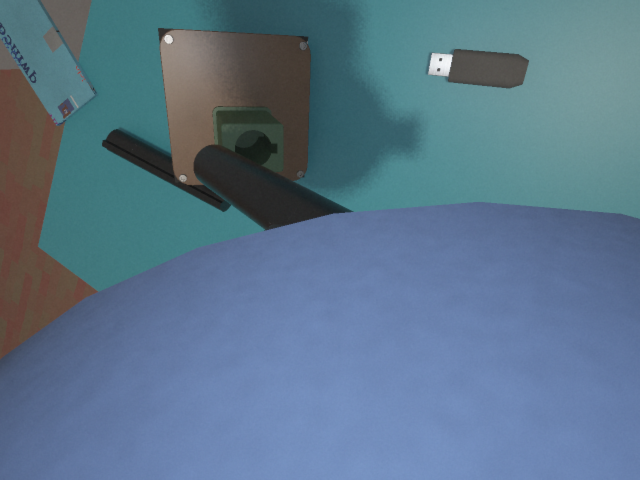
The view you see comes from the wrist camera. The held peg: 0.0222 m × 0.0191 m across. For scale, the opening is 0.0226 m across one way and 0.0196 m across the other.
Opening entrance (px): (253, 148)
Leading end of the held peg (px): (214, 165)
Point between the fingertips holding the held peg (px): (346, 232)
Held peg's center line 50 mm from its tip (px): (269, 199)
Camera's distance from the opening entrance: 22.2 cm
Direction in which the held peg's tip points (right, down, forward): [-0.58, -0.37, 0.73]
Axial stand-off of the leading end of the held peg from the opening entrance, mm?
Unclear when looking along the axis: probably 22 to 45 mm. A look from the side would help.
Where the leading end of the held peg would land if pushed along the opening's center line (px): (211, 149)
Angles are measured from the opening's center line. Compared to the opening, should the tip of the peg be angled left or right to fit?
Right.
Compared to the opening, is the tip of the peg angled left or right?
Left.
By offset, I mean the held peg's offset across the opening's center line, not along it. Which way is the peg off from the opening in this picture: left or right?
left
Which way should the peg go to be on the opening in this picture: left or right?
right
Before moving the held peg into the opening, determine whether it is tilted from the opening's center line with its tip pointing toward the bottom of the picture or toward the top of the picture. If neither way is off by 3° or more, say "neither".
neither
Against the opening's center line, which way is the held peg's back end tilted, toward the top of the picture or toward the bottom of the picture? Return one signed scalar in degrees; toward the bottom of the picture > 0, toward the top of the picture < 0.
+1
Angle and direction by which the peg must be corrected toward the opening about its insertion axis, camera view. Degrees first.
2° clockwise
